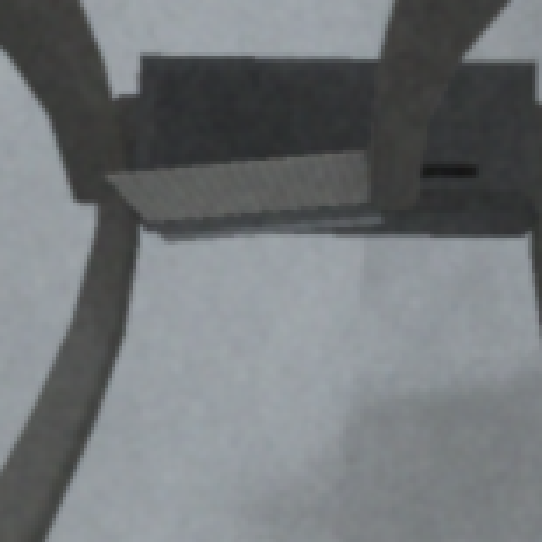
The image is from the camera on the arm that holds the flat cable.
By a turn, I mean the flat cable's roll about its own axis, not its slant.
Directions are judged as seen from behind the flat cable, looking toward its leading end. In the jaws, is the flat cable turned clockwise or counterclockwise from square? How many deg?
counterclockwise, 5 degrees
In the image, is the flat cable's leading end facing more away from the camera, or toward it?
away
